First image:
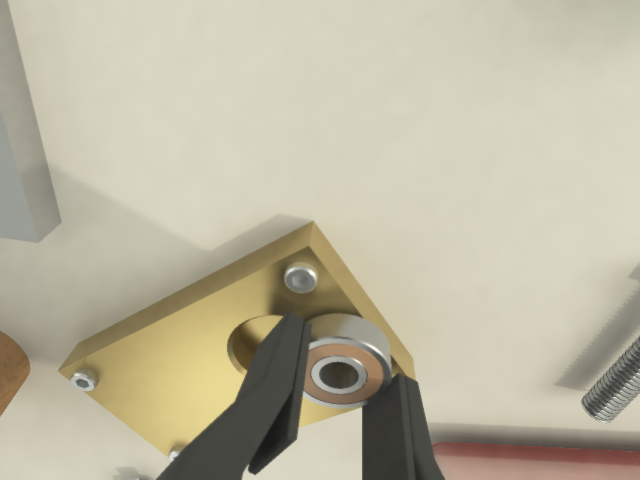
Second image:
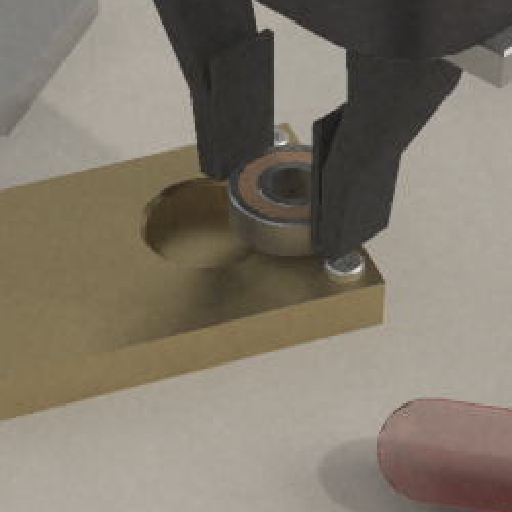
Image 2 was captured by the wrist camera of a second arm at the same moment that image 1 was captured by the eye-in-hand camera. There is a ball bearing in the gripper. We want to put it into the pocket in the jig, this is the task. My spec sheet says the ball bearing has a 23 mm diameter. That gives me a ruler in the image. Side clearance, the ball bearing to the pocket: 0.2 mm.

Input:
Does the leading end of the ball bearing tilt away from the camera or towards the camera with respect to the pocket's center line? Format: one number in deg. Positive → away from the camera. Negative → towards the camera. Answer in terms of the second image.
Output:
0
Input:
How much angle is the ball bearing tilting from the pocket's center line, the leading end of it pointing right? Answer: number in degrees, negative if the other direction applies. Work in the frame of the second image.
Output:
0
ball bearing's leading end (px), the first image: x=340, y=350
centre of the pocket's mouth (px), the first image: x=278, y=354
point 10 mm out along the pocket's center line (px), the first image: x=271, y=388
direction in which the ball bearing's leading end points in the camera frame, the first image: [0.08, -0.54, 0.84]
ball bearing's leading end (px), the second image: x=292, y=213
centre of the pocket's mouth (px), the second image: x=208, y=221
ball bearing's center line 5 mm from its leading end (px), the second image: x=292, y=192
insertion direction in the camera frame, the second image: [0.09, 0.71, 0.70]
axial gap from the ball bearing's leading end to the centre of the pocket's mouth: 1.2 mm
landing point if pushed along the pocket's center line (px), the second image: x=292, y=218
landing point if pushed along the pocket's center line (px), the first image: x=340, y=347
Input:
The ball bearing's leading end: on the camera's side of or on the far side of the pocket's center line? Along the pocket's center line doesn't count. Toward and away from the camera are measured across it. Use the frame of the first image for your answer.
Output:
camera's side
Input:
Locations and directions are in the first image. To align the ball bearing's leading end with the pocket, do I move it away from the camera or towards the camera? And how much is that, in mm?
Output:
away, 5.4 mm
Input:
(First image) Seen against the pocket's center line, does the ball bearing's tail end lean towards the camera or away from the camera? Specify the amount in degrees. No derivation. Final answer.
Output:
0 deg
